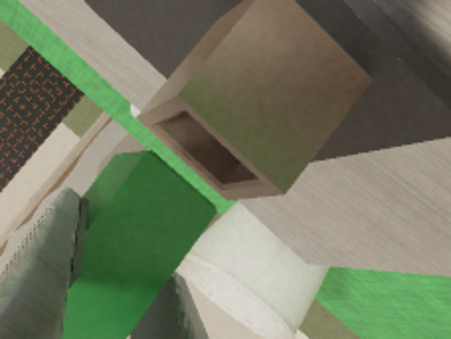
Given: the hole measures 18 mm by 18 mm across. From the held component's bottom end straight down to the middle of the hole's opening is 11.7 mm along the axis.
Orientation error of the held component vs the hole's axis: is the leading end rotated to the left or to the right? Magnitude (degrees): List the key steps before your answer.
Leading end at (166, 178)
20 mm back along its center line: (95, 274)
If it were straight, that would be at (91, 271)
The difference has a component of 5.1 px to the right
At about 6.17 px/mm, that's 5.1 / 6.17 = 0.8 mm
Its rear end leans asin(0.8 / 20) = 2° that way, so its leading end points to the left
Answer: 2° left

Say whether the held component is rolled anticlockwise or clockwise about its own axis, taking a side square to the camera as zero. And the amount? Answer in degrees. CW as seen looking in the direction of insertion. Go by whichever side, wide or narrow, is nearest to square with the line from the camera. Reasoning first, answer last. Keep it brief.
Across its leading end, its midline runs from (136, 151) to (196, 203)
Square to the camera, that would run from (133, 153) to (200, 202)
So it's rolled about 18° clockwise
Answer: 18° clockwise

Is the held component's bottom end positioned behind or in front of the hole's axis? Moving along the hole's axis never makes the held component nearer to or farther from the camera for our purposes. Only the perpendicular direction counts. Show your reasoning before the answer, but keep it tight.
Leading end at (166, 178), hole at (204, 153)
Gap along the axis ≈ 11.7 mm
Pushed straight in, it lands at (209, 125)
Its miss has a component of 24.1 px toward the viewer
Scale that way ≈ 1.87 px/mm
Offset = 24.1 / 1.87 = 12.9 mm
Answer: In front

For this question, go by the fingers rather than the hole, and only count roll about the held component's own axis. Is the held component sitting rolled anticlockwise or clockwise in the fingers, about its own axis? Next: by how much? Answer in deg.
6° clockwise
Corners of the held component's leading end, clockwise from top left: (122, 153), (152, 149), (214, 204), (179, 202)
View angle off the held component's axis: 76°
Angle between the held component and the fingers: 68°
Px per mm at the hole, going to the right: 5.3
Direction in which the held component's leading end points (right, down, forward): [0.59, -0.79, 0.16]
